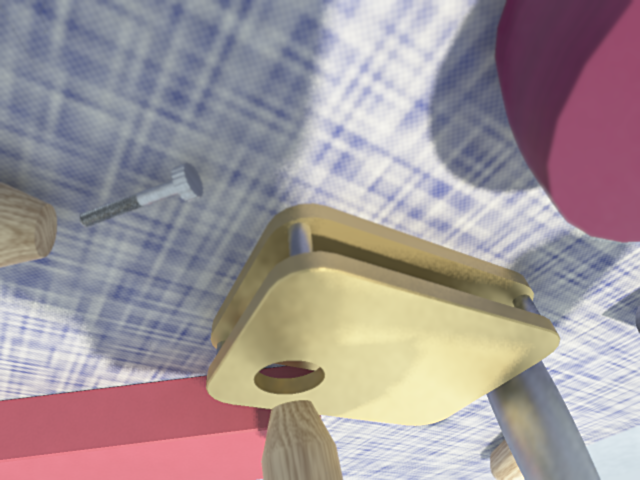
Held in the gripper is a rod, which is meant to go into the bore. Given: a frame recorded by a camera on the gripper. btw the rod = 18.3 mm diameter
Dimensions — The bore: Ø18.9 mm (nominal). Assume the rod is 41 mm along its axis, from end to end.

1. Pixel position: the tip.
[291, 406]
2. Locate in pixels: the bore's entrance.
[289, 378]
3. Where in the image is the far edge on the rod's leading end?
[291, 411]
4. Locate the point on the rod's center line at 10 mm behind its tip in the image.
[298, 449]
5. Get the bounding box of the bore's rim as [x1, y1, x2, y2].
[253, 360, 325, 394]
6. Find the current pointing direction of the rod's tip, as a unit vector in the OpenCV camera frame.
[-0.19, -0.81, 0.56]
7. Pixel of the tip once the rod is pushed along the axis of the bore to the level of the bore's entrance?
[290, 381]
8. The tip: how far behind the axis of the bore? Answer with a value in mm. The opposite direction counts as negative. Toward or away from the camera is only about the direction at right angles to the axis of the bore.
+2
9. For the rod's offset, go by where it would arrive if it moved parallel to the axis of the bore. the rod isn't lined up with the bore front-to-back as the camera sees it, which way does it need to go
forward, toward the camera
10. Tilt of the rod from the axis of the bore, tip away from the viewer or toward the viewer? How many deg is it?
10° toward
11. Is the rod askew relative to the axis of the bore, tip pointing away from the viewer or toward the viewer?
Toward
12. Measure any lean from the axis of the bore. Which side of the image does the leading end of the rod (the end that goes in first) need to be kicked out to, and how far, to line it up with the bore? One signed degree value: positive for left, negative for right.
-6°
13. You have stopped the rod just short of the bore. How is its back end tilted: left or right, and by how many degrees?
Right, 6°
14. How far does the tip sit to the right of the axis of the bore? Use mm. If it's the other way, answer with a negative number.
0
